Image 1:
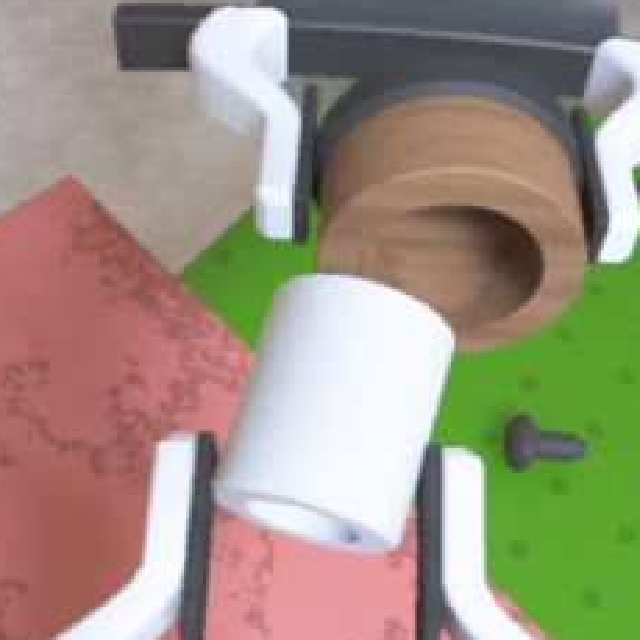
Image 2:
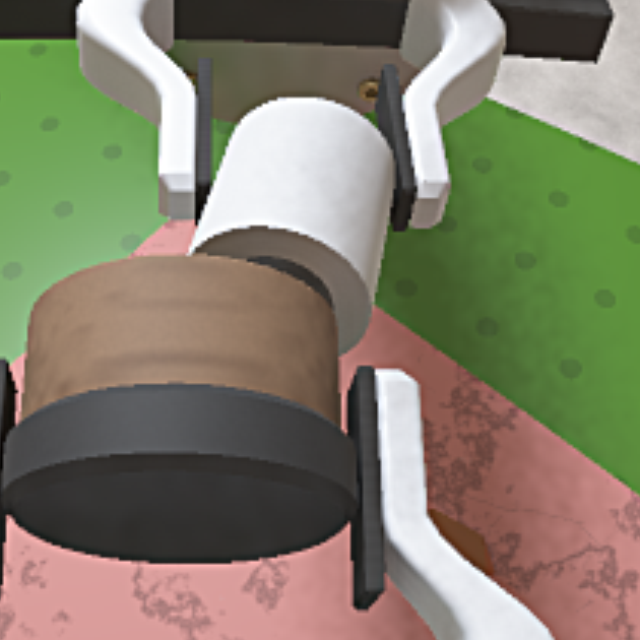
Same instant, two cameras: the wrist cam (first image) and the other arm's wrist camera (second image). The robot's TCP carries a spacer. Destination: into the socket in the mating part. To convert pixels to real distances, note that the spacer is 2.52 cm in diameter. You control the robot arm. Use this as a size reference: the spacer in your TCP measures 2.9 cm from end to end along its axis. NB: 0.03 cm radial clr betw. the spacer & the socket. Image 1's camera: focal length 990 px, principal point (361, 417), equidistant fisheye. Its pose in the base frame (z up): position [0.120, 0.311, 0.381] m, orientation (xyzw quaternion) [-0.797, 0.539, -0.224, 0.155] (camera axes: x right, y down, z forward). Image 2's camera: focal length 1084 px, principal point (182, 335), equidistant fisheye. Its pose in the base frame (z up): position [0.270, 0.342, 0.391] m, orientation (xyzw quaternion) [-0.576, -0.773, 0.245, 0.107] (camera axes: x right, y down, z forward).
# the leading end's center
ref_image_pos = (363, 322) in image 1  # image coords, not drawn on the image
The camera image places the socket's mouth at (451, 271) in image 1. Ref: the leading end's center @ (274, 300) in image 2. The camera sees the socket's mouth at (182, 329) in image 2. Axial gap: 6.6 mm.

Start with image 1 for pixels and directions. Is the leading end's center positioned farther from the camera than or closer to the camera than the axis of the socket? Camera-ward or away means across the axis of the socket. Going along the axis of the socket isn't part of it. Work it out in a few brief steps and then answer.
Image 1: leading end at (363, 322), socket at (451, 271)
Image 2: leading end at (274, 300), socket at (182, 329)
Let g be the gap along the axis, d the offset away from image 1's camera, and s the offset to the right in image 1
s ≈ -12.1 mm
In image 1 it looks 6.3 mm out along the axis: 0.74 g + 0.68 d + 0.04 s = 6.3
In image 2 it looks 4.0 mm out along the axis: 0.9 g - 0.44 d + 0.05 s = 4.0
Solving: g = 6.5 mm, d = 2.9 mm
=> farther
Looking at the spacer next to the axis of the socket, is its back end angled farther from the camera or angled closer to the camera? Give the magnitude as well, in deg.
15° farther
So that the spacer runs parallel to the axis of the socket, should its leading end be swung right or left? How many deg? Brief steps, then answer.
Leading end at (363, 322)
20 mm back along its center line: (322, 457)
If it were straight, that would be at (360, 445)
The difference has a component of 41.1 px left
At about 7.85 px/mm, that's 41.1 / 7.85 = 5.2 mm
Its back end leans asin(5.2 / 20) = 15° that way, so its leading end points right
=> 15° left
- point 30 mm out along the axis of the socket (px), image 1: (459, 456)
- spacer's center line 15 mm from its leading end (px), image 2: (295, 225)
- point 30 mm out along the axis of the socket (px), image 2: (187, 132)
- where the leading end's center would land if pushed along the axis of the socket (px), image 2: (275, 346)
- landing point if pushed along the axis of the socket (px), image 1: (364, 286)
